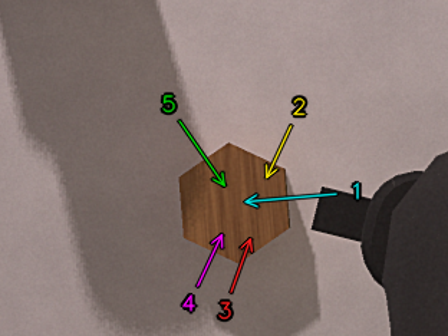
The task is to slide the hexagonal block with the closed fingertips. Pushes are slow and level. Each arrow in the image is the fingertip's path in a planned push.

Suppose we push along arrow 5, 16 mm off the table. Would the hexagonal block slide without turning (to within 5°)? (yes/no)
yes
